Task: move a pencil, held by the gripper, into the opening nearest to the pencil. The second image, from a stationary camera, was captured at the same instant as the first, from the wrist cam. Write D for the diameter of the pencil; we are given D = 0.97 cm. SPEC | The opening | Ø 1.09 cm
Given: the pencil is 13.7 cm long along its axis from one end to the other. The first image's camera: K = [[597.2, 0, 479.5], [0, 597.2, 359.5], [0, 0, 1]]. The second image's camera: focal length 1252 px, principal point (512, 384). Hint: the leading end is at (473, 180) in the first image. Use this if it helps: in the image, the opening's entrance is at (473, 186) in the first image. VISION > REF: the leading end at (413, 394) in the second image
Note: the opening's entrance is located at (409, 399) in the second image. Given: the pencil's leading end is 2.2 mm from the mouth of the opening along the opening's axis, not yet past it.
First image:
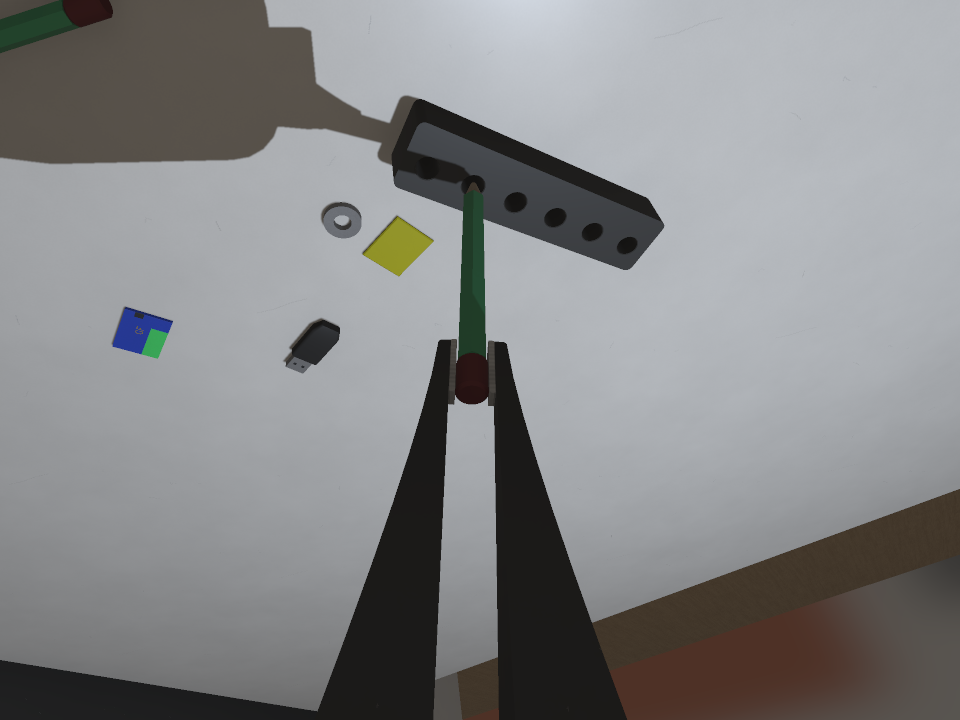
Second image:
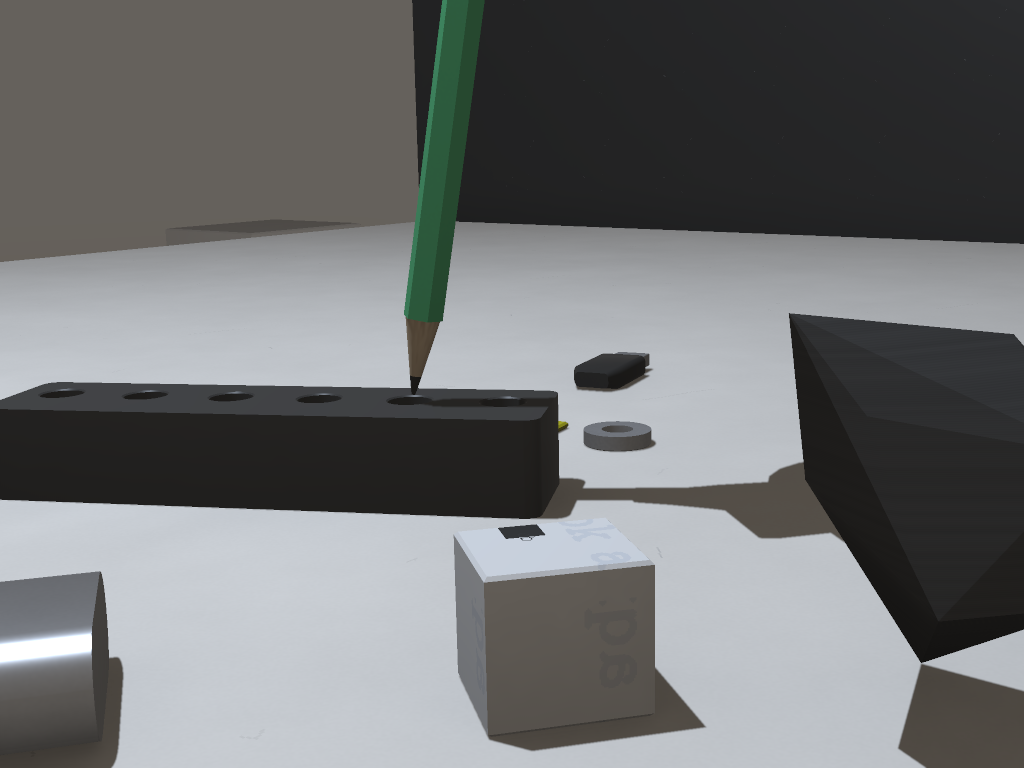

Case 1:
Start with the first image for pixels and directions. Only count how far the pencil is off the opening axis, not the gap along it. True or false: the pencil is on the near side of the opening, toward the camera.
True

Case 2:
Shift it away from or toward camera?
Away

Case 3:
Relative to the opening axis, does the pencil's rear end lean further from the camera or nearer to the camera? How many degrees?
7 degrees nearer

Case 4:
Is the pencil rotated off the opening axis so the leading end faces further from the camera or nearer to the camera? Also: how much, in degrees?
7 degrees further

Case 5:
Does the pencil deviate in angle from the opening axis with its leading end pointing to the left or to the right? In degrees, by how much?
7 degrees right
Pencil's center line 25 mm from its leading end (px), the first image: (473, 207)
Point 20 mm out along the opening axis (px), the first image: (479, 210)
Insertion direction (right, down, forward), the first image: [-0.15, -0.72, 0.67]
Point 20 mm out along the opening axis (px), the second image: (406, 318)
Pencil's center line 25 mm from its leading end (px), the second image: (426, 291)
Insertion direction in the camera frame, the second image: [0.02, 0.98, 0.20]
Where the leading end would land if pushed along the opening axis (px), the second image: (413, 403)
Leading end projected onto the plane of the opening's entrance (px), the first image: (472, 178)

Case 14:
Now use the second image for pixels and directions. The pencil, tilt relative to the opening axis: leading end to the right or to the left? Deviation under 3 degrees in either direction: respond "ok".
Left

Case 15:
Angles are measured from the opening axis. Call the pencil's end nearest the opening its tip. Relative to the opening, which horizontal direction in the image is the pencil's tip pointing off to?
Left

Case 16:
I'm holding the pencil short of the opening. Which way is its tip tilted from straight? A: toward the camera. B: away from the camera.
B

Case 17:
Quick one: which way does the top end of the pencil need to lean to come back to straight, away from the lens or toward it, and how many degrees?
Away from the lens, 3°
